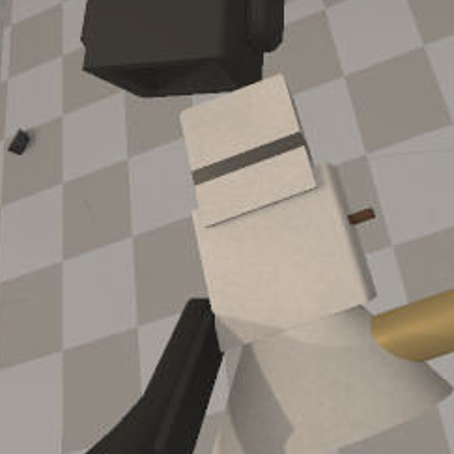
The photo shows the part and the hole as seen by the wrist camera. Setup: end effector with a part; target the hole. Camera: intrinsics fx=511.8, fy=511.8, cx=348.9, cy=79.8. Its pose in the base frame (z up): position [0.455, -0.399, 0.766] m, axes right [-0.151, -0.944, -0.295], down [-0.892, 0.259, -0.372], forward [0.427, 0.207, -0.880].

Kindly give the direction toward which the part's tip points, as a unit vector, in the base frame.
[0.98, 0.13, 0.12]

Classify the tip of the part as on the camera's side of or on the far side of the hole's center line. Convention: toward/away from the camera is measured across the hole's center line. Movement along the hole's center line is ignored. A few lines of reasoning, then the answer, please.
Tip at (243, 101), hole at (177, 79)
Gap along the axis ≈ 4.4 mm
Pushed straight in, it lands at (244, 74)
Its miss has a component of 10.6 px towards the camera
Scale that way ≈ 1.94 px/mm
Offset = 10.6 / 1.94 = 5.5 mm
Answer: camera's side

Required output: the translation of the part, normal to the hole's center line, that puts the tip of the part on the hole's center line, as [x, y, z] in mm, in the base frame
[1.9, 11.4, 1.0]

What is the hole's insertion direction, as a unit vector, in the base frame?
[0.98, -0.17, 0.08]

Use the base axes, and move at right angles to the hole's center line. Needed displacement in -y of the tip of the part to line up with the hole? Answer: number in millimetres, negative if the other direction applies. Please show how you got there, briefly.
Move right ≈ -10.2 mm, along [-0.10, -0.83, -0.54]
Move away from the camera ≈ 5.5 mm, along [0.16, 0.52, -0.84]
y: -10.2 × -0.83 + 5.5 × 0.52 = 11.3 mm
Answer: -11.3

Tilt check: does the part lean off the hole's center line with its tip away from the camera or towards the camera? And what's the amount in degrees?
away, 8°

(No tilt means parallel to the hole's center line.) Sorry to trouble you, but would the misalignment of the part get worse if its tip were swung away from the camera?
Yes

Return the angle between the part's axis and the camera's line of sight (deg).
69°

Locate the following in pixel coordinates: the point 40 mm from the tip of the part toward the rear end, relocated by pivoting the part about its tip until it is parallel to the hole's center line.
(225, 397)

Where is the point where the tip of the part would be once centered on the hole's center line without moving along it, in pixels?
(174, 105)
